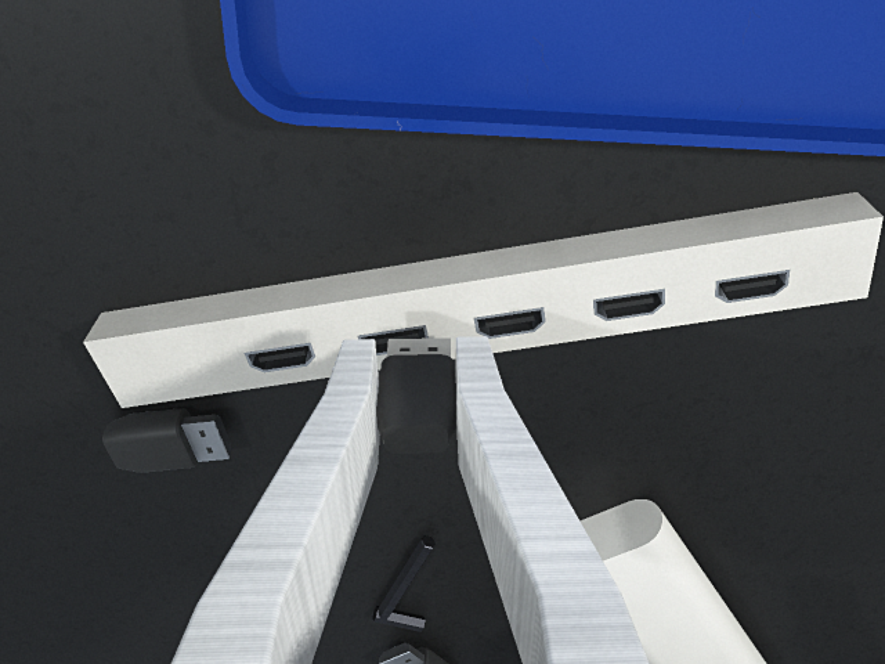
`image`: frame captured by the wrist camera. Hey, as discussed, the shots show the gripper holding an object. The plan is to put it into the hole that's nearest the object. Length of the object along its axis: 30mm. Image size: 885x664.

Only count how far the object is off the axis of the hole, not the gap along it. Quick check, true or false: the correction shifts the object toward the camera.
False
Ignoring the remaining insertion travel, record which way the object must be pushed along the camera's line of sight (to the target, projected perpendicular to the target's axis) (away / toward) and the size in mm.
Away, 1.8 mm
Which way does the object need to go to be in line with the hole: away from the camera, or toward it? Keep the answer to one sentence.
It needs to go away from the camera.
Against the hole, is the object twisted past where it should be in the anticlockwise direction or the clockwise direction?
clockwise
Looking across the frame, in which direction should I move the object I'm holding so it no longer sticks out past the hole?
To the left.
